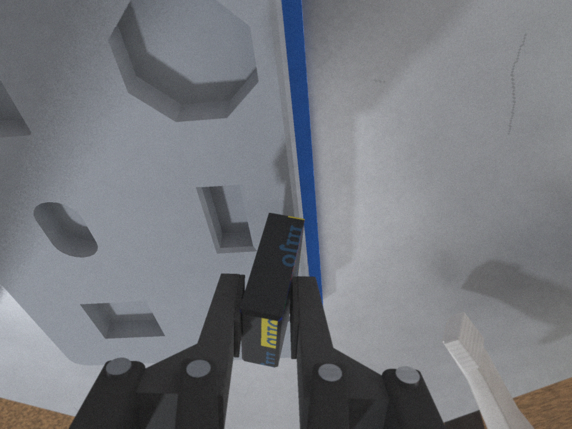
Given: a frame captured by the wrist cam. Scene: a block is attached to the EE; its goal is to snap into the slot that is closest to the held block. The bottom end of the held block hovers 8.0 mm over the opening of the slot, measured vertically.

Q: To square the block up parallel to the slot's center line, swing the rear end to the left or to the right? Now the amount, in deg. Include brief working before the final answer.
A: Leading end at (285, 243)
30 mm back along its center line: (262, 331)
If it were straight, that would be at (284, 332)
The difference has a component of 21.4 px to the left
At about 3.88 px/mm, that's 21.4 / 3.88 = 5.5 mm
Its rear end leans asin(5.5 / 30) = 11° that way, so its leading end points to the right
Final answer: right, 11 degrees

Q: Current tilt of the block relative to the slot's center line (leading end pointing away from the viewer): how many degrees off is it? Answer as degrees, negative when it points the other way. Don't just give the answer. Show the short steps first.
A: If it were straight, the block would be seen about 49° from end-on
It's seen about 51° from end-on
Its rear end leans 51 - 49 = 2° away from the viewer, so its leading end points toward the viewer
Final answer: -2

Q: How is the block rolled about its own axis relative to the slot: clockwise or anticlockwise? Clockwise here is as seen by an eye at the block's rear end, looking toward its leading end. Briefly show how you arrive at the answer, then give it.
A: Across its leading end, its midline runs from (271, 240) to (298, 246)
Matched to the slot, that would run from (271, 242) to (298, 244)
So it's rolled about 8° clockwise
Final answer: clockwise

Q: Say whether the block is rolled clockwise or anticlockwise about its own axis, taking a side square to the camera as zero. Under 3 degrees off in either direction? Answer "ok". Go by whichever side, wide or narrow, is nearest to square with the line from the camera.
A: anticlockwise
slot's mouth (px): (228, 221)
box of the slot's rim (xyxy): [201, 187, 253, 251]
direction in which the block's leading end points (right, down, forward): [0.19, -0.72, 0.67]
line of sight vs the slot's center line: 47 degrees
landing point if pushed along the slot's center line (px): (285, 224)
